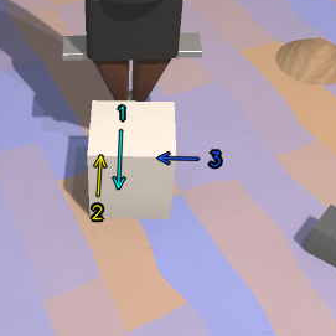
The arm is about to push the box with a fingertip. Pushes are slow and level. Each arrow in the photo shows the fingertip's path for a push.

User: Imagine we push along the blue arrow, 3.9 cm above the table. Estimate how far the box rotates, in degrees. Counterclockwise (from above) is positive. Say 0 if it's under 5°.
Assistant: 0
